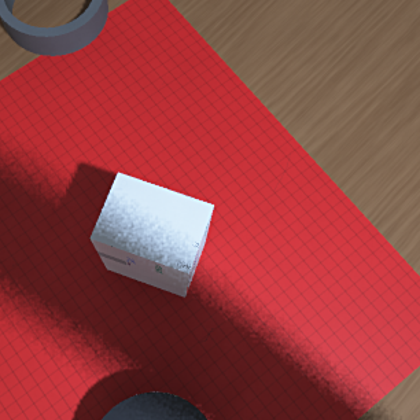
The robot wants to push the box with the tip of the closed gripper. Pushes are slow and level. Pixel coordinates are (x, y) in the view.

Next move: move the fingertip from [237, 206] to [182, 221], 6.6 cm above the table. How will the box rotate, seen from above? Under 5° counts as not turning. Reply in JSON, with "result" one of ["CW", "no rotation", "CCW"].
{"result": "no rotation"}
